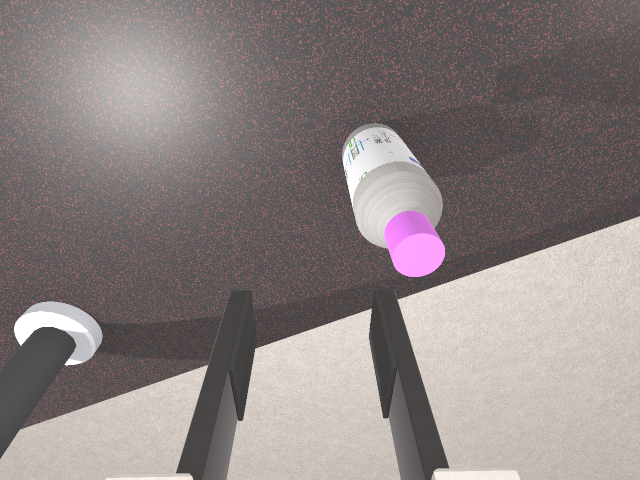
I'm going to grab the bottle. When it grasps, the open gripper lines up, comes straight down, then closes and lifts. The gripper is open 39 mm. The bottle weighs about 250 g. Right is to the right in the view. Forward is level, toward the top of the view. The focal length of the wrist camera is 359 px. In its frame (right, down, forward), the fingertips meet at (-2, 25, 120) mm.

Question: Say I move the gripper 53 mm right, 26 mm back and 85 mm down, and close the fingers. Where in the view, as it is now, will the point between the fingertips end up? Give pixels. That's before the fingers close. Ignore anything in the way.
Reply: (404, 243)

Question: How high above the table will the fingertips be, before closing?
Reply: 153 mm

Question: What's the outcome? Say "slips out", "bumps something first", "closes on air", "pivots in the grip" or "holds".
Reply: holds
